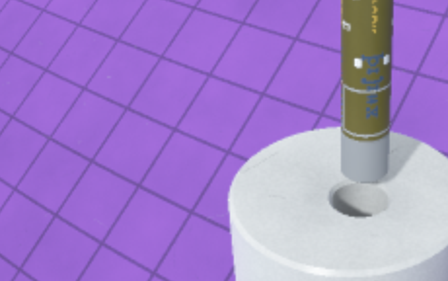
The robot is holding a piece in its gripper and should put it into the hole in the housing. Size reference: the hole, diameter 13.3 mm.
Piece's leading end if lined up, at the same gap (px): (360, 184)
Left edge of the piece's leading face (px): (344, 171)
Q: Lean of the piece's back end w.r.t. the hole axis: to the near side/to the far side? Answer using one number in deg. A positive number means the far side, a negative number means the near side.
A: 0
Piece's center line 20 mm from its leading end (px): (365, 101)
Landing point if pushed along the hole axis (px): (364, 183)
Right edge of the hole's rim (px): (388, 197)
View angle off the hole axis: 51°
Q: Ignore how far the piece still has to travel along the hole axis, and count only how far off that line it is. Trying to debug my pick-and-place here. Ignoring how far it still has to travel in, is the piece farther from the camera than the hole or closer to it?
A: Farther
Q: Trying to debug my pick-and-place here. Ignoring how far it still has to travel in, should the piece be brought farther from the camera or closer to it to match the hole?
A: Closer
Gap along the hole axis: 3.8 mm
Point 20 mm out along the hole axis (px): (361, 127)
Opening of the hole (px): (360, 197)
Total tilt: 0°
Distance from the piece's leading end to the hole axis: 5.2 mm
